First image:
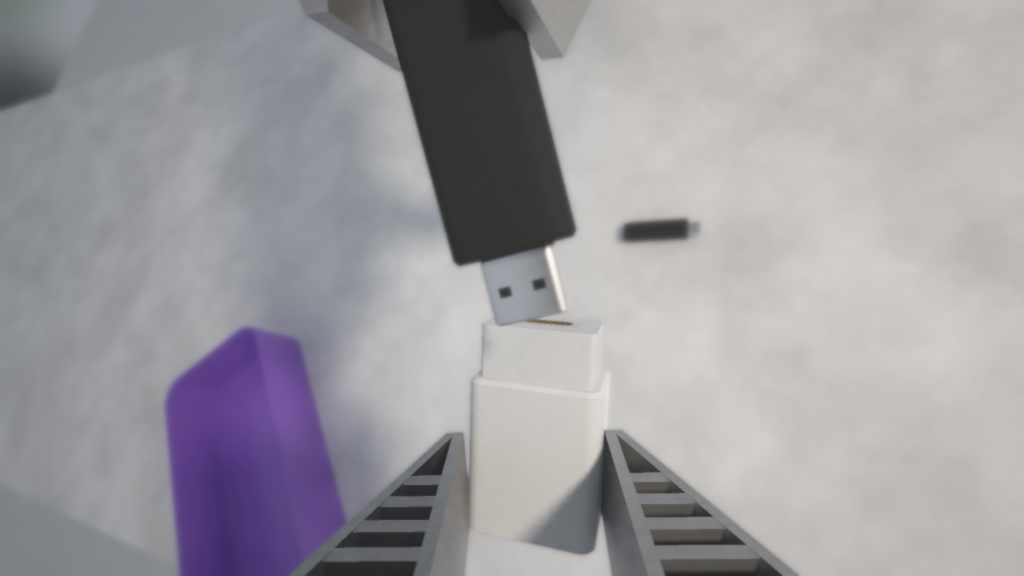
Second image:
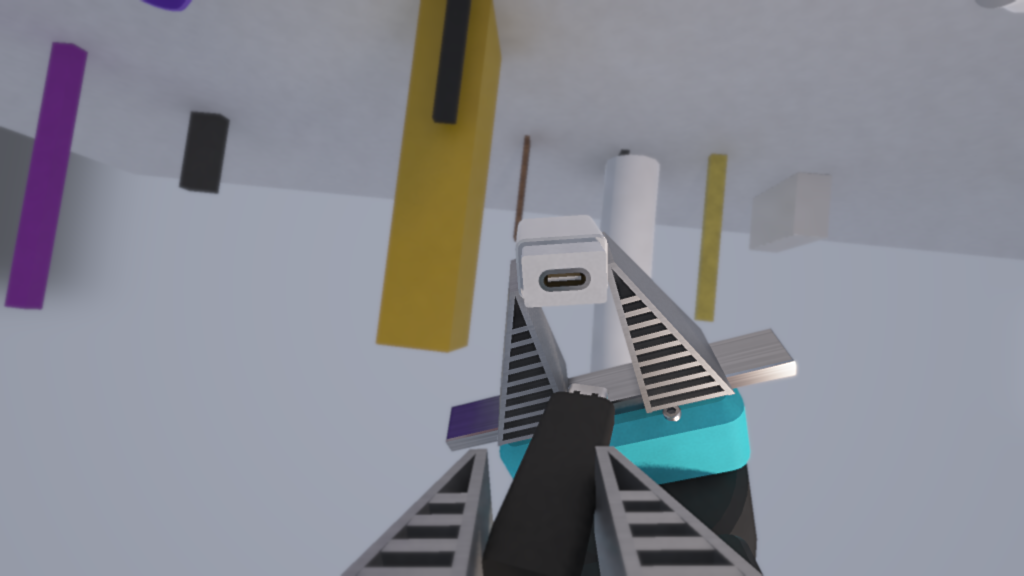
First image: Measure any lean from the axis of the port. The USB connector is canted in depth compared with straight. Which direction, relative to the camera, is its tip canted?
Toward the camera

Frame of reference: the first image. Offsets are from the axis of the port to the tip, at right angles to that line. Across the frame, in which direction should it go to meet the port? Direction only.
right

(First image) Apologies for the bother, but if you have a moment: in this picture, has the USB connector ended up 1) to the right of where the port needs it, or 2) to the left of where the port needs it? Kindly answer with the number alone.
2

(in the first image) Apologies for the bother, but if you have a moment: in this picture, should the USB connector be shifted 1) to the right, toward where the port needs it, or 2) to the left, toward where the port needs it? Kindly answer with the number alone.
1

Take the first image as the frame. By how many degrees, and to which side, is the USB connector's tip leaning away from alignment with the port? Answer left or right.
17 degrees, right

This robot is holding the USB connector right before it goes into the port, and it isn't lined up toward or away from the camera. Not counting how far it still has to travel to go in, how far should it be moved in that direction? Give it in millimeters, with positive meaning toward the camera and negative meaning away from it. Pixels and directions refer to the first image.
-23 mm

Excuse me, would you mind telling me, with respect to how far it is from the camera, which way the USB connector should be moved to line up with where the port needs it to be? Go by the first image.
Farther from the camera

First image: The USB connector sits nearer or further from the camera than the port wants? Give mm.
Nearer, 23 mm.
